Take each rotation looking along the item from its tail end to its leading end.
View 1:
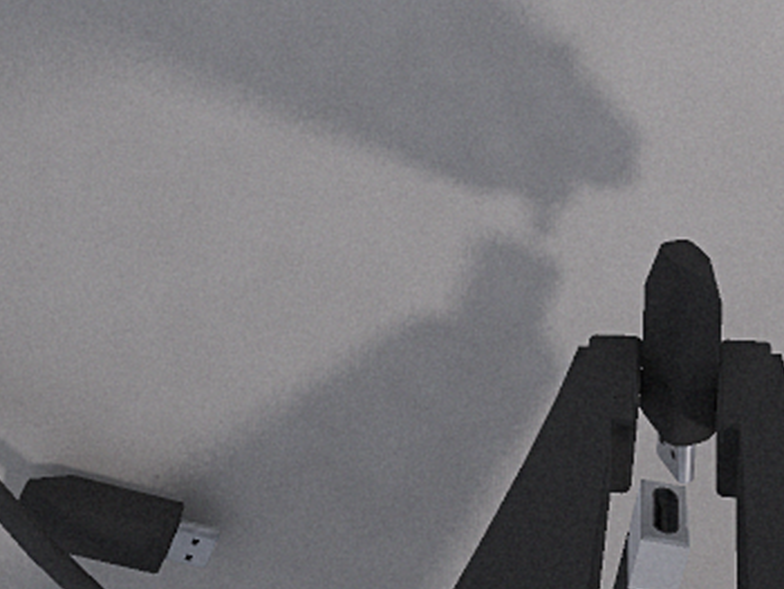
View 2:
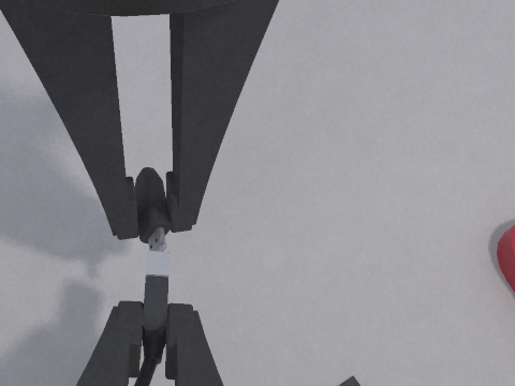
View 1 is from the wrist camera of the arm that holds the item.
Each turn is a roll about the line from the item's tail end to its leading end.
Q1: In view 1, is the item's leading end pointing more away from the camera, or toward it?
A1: Away
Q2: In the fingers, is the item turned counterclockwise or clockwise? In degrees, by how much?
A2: Counterclockwise, 28 degrees
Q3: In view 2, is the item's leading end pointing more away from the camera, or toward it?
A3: Toward
